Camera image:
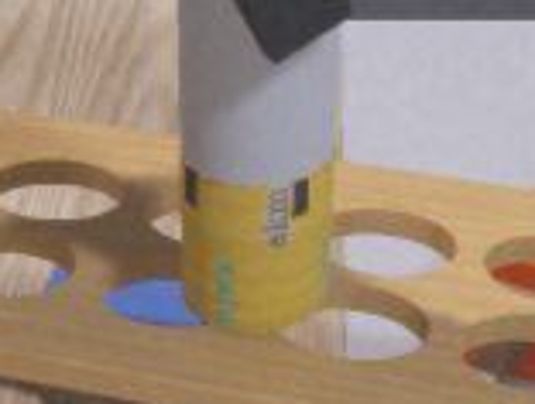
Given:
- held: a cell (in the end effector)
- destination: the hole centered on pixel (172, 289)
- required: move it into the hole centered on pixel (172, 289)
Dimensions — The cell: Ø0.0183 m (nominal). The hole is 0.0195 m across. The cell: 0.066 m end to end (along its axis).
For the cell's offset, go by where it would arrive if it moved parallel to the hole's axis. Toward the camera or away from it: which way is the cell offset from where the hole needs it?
Toward
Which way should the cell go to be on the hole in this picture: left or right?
left
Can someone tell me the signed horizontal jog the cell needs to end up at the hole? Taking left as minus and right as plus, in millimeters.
-10.4 mm
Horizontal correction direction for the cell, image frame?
left
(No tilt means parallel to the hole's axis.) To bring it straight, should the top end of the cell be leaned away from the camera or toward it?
Lean it 7 degrees away from the camera.
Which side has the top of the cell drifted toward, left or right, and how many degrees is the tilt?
Left, 5°
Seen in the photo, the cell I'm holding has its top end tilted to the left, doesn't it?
Yes
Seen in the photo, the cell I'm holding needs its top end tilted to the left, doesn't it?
No
